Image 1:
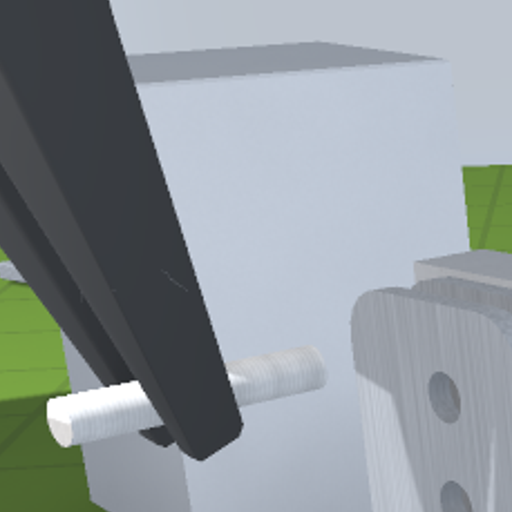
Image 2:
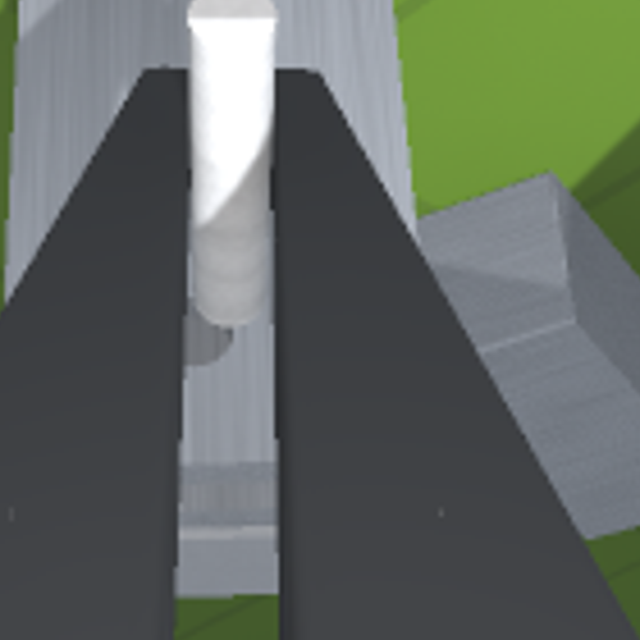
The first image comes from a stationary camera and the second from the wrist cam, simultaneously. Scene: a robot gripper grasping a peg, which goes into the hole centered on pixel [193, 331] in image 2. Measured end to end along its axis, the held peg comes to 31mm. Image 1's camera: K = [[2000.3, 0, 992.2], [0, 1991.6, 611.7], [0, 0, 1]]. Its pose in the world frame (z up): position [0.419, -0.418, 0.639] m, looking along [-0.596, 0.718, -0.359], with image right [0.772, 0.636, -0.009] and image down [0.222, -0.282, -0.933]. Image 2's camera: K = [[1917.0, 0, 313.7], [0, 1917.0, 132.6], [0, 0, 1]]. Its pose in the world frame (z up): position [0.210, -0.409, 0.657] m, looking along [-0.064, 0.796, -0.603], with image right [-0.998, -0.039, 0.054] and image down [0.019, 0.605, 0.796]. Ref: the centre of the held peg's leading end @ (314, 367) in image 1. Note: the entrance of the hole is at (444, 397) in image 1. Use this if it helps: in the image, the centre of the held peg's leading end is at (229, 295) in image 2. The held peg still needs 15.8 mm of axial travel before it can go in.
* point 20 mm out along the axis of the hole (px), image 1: (303, 432)
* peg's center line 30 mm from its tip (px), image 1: (71, 420)
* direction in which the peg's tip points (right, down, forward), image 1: [0.64, -0.28, 0.72]
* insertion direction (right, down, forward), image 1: [0.64, -0.28, 0.72]
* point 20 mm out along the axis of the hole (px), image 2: (190, 188)
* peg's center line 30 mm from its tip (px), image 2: (232, 29)
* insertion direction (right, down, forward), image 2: [-0.04, 0.60, 0.80]
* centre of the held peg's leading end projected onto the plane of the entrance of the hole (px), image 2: (228, 402)
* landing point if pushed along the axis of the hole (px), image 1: (425, 342)

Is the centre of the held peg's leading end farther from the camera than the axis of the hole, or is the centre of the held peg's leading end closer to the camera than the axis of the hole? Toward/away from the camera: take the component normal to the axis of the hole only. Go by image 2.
closer
